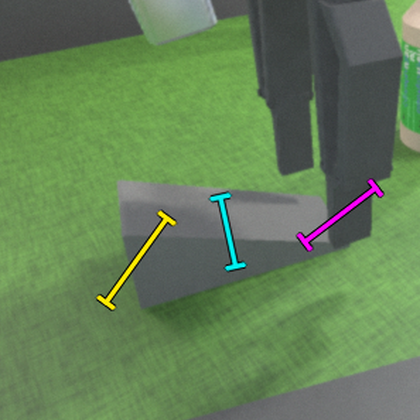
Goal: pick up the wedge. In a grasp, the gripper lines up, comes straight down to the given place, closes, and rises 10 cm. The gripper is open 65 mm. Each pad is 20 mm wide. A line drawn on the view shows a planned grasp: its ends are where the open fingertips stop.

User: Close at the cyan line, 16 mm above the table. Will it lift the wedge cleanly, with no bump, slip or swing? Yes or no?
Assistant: Yes
